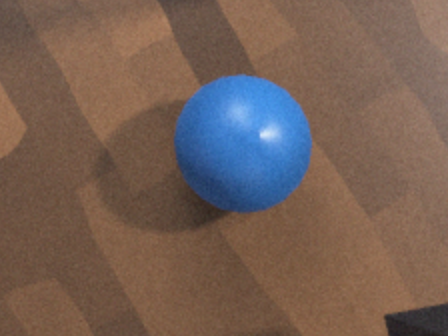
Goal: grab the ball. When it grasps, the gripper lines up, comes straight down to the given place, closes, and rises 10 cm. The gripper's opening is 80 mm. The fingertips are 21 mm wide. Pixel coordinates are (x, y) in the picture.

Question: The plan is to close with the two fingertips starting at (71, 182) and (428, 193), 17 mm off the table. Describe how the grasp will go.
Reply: It's held firmly, and lifts cleanly.
